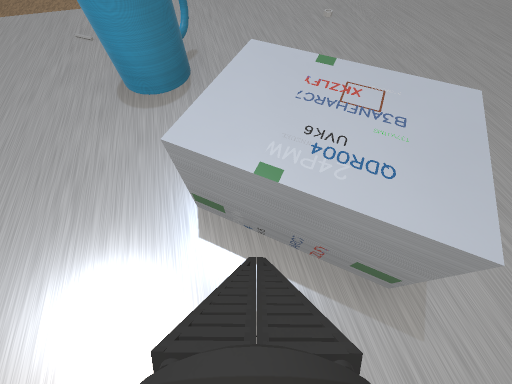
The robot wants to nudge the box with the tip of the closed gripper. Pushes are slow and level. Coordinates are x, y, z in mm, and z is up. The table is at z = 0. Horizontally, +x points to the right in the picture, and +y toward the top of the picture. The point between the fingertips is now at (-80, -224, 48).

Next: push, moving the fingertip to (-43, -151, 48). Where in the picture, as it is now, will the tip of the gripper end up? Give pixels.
(311, 158)

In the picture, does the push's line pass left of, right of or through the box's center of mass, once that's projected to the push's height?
Through it

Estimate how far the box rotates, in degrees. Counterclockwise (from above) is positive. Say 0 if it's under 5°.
0

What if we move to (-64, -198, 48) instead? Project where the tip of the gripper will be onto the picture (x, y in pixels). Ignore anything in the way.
(284, 223)

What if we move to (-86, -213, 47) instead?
(245, 249)

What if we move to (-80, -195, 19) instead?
(256, 235)

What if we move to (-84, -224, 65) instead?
(247, 264)
